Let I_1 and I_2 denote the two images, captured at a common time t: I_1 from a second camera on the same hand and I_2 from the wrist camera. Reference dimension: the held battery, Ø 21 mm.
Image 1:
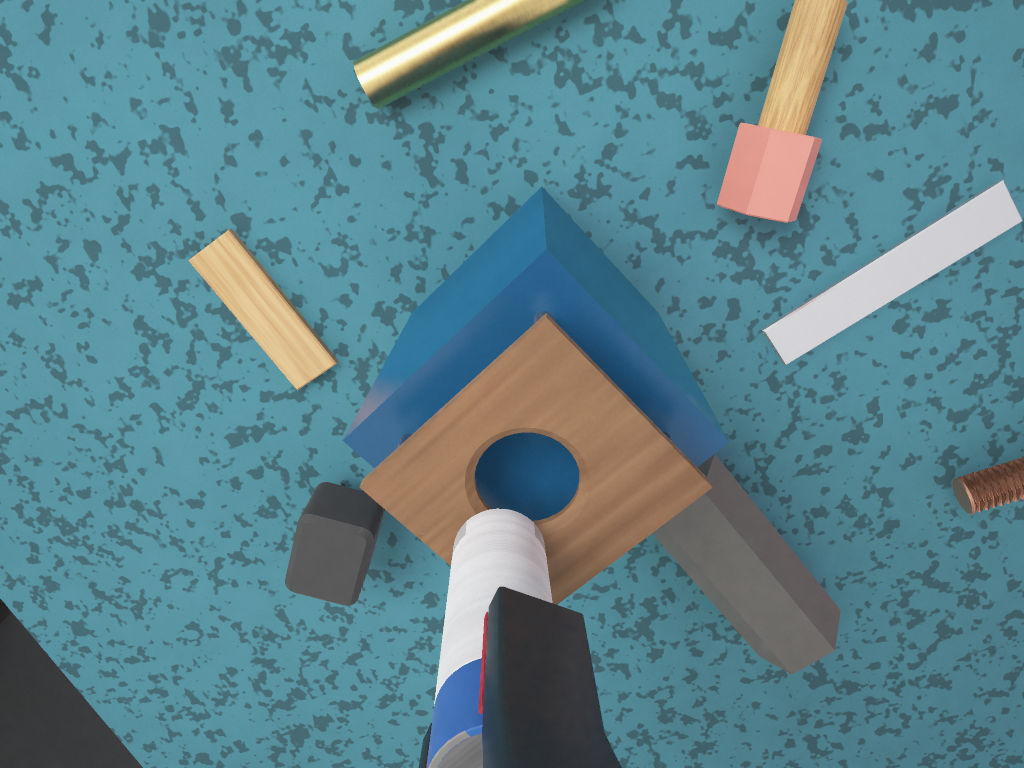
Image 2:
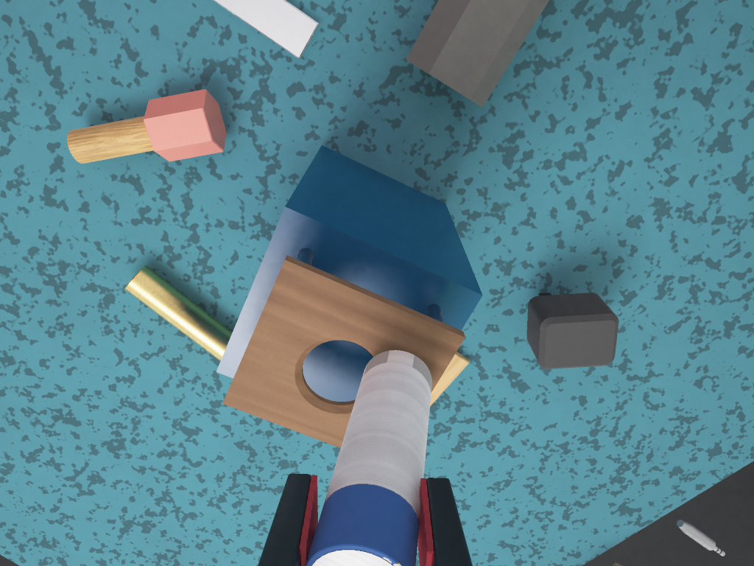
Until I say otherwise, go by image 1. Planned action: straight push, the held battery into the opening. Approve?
No. Swing the held battery's back end 2 degrees to the left and 7 degrees away from the viewer, pivoting on its tip. Shift the held battery 6 mm to the right and 17 mm toward the viewer. Then slide it straight in.
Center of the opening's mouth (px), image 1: (527, 484)
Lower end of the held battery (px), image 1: (499, 550)
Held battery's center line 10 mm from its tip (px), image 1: (499, 572)
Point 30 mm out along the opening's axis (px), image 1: (525, 565)
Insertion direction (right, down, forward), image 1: [0.03, -0.37, 0.93]
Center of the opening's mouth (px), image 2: (339, 376)
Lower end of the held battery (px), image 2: (397, 379)
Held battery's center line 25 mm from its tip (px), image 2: (387, 432)
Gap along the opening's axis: 1 mm
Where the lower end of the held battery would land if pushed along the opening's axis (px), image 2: (397, 377)
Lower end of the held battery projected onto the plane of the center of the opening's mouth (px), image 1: (499, 546)
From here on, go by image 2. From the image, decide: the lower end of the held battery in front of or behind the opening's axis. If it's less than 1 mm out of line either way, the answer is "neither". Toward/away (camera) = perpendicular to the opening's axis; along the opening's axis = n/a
neither
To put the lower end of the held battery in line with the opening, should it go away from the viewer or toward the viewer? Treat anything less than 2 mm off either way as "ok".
ok
